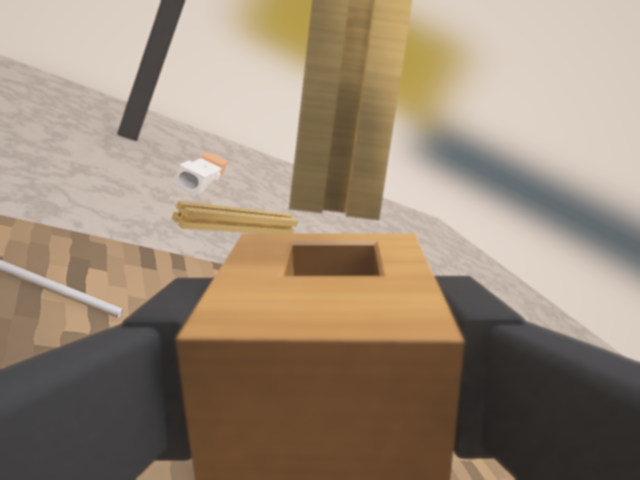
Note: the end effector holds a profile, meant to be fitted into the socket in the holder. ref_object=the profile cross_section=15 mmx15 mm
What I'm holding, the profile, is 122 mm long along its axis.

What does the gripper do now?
Tilt the profile's back end 8° left and 9° toward the camera, pivoting on its tip. Move the profile 1.7 mm toward the camera. Then slide it straight in.
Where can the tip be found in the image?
(332, 209)
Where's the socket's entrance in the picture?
(332, 256)
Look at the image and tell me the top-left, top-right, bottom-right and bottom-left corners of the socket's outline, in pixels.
(292, 242), (374, 241), (380, 275), (282, 274)
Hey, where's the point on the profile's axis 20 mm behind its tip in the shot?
(347, 94)
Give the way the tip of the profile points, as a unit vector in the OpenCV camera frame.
[-0.12, 0.98, 0.18]
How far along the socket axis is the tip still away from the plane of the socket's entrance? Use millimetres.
8.5 mm
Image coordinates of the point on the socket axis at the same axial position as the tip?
(332, 212)
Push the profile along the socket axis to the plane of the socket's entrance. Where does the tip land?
(333, 253)
